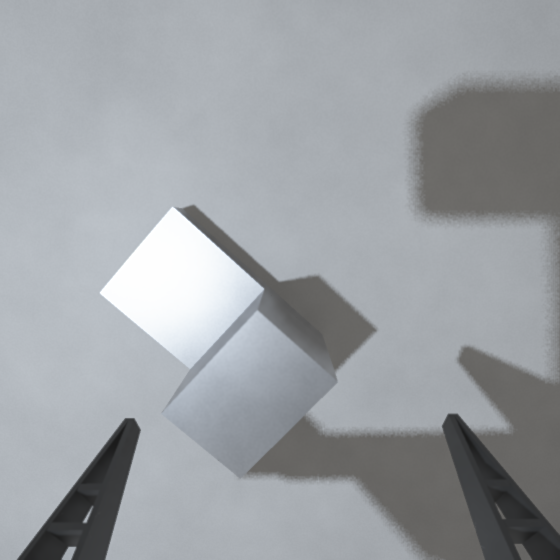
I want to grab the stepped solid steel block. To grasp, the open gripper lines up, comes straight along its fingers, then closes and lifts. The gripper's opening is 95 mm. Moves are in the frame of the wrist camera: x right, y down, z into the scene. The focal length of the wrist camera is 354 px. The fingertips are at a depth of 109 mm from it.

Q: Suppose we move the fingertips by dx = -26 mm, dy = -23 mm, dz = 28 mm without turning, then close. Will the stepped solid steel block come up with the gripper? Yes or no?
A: Yes

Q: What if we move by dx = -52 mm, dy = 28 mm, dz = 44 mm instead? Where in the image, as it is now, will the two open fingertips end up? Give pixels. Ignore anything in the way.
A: (58, 448) and (276, 445)

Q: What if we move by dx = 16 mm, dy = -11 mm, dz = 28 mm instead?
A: (206, 365) and (451, 361)

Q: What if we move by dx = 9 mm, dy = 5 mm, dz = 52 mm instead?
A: (203, 389) and (411, 386)

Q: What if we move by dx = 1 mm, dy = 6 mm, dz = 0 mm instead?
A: (140, 444) and (447, 440)
